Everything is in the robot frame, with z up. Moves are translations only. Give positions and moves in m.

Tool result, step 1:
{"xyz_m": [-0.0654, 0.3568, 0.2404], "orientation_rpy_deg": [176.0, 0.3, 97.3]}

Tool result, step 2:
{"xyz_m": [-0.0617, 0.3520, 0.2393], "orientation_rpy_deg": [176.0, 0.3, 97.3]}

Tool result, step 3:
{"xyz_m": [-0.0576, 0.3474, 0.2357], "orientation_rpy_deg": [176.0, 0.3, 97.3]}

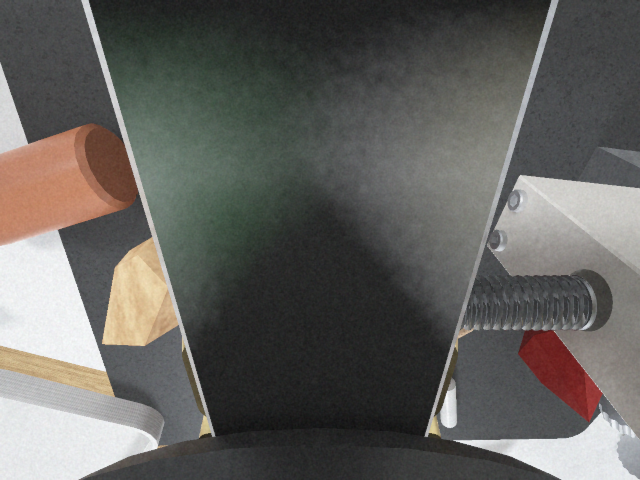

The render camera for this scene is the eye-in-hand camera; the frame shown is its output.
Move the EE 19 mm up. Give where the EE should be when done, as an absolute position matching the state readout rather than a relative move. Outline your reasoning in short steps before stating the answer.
Now at [-0.0576, 0.3474, 0.2357]
Move by [0.0000, 0.0000, 0.0190]
x: -0.0576 + 0.0000 = -0.0576
y: 0.3474 + 0.0000 = 0.3474
z: 0.2357 + 0.0190 = 0.2547
Answer: [-0.0576, 0.3474, 0.2547]
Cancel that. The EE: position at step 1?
[-0.0654, 0.3568, 0.2404]
